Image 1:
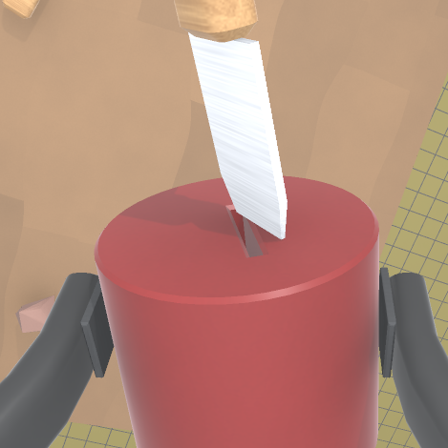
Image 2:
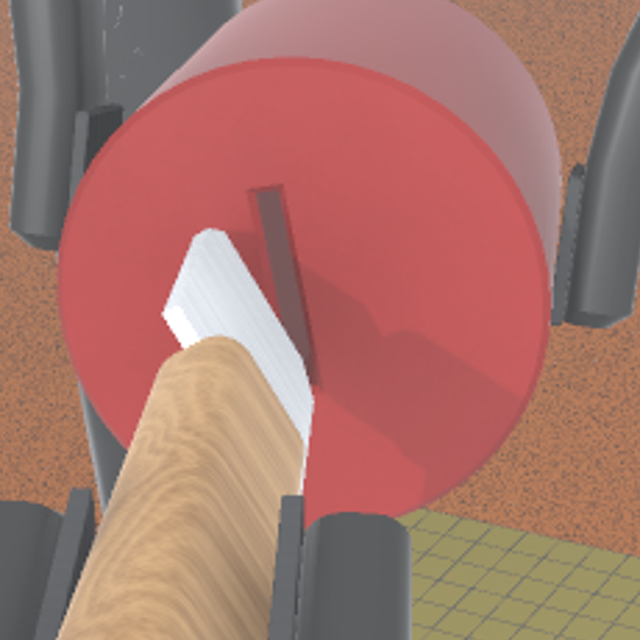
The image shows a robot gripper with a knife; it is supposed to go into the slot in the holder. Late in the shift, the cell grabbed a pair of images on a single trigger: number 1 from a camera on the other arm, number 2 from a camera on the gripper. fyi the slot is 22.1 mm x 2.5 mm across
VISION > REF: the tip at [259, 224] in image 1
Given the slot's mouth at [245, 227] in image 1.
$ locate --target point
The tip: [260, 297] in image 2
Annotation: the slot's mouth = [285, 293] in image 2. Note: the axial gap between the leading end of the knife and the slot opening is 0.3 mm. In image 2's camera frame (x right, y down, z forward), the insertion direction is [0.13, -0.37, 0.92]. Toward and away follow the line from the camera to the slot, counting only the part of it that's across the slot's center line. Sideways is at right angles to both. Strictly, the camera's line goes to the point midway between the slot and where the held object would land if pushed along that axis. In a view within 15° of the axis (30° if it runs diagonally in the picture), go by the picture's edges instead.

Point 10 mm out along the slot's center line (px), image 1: [240, 178]
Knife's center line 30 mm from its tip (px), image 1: [227, 68]
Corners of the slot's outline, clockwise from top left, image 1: [229, 206], [241, 204], [263, 252], [250, 255]
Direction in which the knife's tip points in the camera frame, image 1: [0.14, 0.86, 0.49]
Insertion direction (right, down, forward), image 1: [0.04, 0.89, 0.45]
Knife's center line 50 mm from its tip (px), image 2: [217, 469]
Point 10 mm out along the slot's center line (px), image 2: [270, 324]
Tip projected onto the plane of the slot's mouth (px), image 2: [260, 297]
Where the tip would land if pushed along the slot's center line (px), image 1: [259, 225]
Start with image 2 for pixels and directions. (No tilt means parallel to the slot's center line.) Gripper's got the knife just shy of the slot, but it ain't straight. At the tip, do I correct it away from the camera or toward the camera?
Toward
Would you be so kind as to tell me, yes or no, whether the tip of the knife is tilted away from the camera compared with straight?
Yes
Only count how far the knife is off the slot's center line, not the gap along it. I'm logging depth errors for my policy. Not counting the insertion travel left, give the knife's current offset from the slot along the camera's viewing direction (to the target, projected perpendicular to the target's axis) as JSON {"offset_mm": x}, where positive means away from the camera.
{"offset_mm": 1.7}
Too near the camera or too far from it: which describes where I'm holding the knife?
Too far from it.
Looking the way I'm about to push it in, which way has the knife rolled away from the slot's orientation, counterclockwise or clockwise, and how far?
Counterclockwise, 20°.
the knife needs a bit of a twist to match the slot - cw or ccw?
cw
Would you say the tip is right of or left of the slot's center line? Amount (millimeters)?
Left, 2.2 mm
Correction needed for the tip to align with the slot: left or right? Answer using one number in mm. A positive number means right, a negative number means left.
2.2
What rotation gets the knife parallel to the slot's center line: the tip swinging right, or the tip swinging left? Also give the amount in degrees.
Right, 4 degrees
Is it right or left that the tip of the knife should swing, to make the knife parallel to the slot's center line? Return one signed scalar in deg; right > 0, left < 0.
4
